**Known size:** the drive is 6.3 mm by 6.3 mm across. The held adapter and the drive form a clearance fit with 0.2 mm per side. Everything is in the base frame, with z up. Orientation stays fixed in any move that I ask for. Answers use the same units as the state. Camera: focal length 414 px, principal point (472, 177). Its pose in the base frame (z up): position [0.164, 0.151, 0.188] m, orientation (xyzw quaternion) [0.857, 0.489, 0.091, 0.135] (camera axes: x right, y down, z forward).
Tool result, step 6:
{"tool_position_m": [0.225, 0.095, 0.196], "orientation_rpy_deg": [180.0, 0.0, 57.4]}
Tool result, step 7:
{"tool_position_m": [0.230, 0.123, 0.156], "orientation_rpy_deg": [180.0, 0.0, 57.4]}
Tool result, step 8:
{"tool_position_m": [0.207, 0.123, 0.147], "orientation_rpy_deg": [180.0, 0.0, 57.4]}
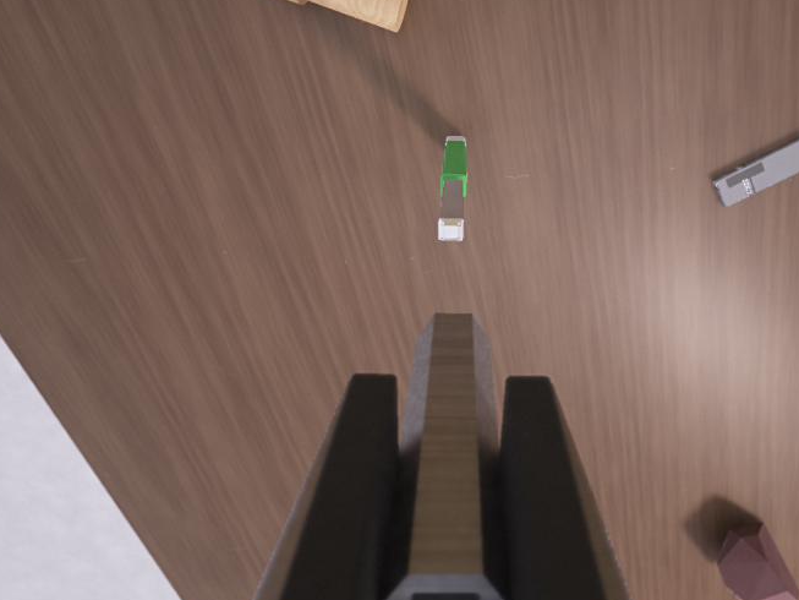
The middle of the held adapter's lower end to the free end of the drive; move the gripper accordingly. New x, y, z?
[0.201, 0.125, 0.114]
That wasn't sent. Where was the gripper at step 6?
[0.225, 0.095, 0.196]
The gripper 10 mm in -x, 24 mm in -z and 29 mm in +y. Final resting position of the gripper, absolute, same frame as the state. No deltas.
[0.197, 0.152, 0.123]
